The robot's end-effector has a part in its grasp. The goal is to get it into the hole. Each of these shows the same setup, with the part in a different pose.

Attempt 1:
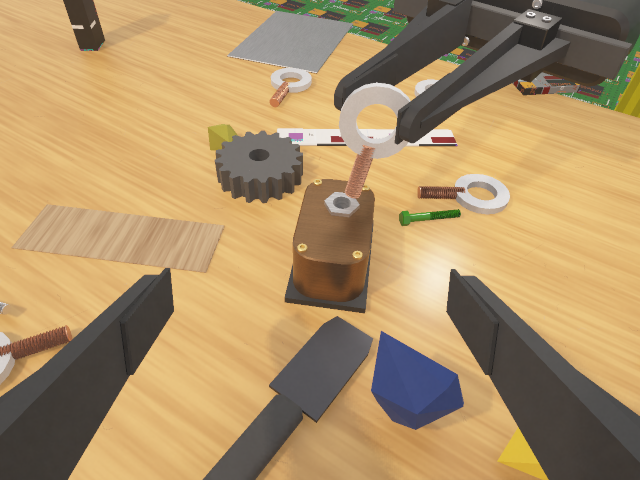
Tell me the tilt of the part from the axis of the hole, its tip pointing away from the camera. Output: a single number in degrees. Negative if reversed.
-8

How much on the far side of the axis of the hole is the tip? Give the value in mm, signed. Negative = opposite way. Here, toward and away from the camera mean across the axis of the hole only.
2

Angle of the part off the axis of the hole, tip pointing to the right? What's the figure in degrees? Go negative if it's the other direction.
-11
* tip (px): [352, 194]
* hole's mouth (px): [342, 202]
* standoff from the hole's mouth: 4 mm

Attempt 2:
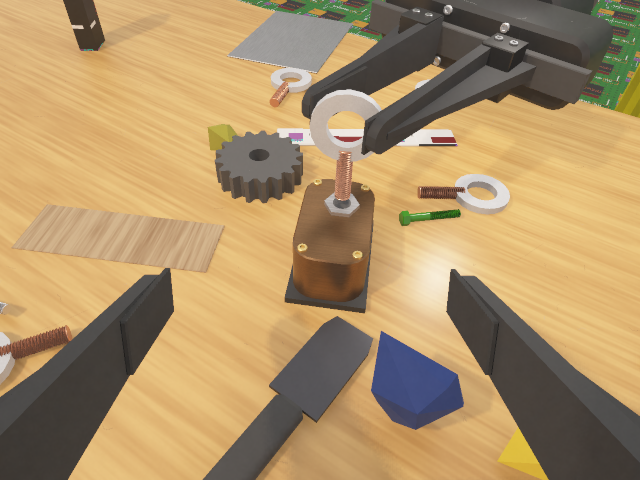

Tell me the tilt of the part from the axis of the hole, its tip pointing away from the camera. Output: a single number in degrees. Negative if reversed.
-2

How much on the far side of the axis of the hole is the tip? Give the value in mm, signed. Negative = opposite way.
5

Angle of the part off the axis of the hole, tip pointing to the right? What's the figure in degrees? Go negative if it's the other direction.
1
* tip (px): [342, 196]
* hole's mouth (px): [342, 202]
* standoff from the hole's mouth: 0 mm

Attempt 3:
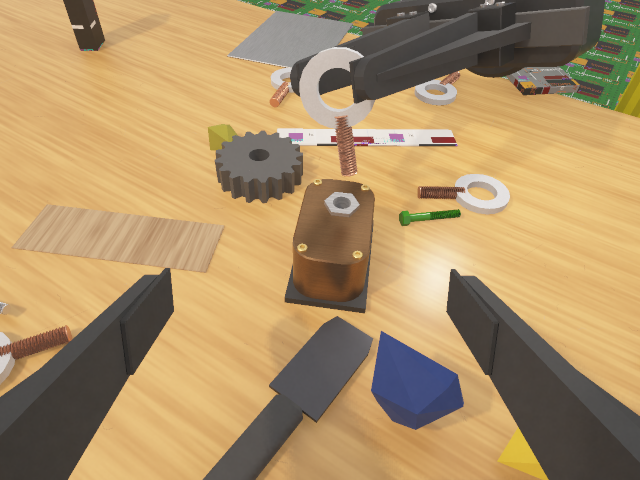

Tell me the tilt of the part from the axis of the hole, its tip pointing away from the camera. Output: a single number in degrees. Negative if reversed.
-16

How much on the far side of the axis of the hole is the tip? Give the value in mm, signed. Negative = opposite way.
1

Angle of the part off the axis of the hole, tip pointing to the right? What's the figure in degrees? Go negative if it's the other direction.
12
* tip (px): [349, 173]
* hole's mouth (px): [342, 202]
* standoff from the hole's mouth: 17 mm
